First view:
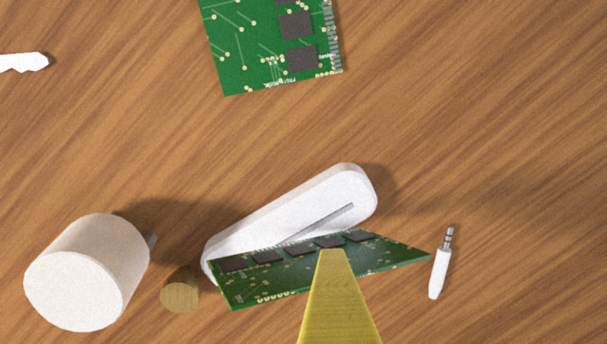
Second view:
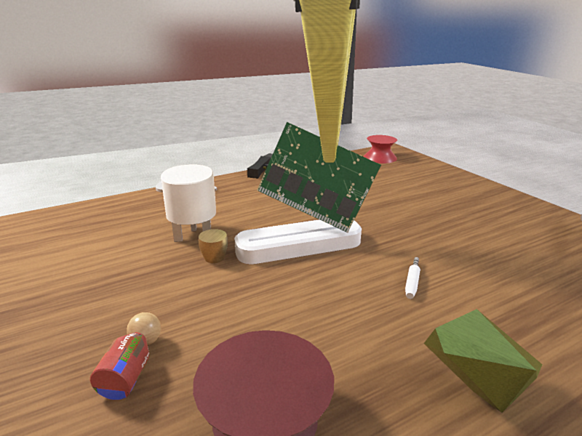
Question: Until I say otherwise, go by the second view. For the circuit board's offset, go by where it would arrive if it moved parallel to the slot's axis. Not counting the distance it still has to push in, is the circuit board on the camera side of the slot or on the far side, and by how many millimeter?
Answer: On the far side, 7.1 mm.
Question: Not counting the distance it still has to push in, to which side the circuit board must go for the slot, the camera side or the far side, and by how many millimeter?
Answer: To the camera side, 7.1 mm.
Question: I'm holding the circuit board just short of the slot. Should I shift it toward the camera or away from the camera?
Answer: I should shift it toward the camera.
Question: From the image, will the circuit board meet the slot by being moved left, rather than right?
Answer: Yes
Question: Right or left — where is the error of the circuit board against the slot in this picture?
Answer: Right
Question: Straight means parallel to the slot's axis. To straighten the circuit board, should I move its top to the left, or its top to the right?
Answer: Top to the left
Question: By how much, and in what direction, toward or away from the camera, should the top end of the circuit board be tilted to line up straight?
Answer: 14° toward the camera
